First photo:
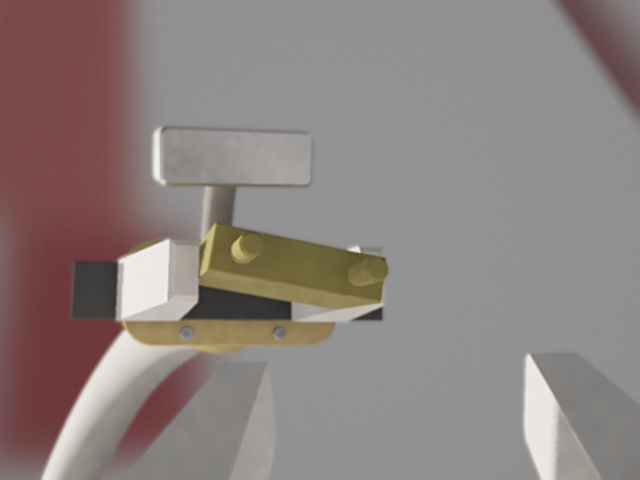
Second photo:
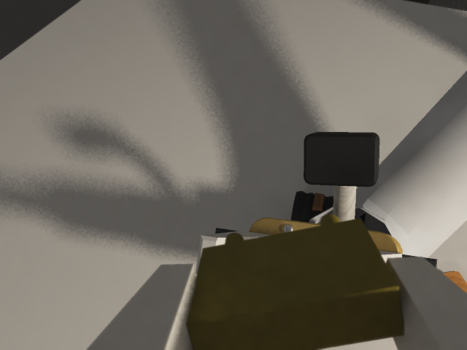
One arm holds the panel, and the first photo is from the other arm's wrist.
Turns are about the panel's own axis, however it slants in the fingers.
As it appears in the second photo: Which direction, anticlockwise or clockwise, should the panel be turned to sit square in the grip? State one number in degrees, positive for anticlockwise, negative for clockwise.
-9
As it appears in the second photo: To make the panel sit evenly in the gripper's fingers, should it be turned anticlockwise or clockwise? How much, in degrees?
9° clockwise
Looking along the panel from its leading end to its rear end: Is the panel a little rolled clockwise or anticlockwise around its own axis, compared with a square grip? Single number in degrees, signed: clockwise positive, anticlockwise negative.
9
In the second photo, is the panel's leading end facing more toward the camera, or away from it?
away
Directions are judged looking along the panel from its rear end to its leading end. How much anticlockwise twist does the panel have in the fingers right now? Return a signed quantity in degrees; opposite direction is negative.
9
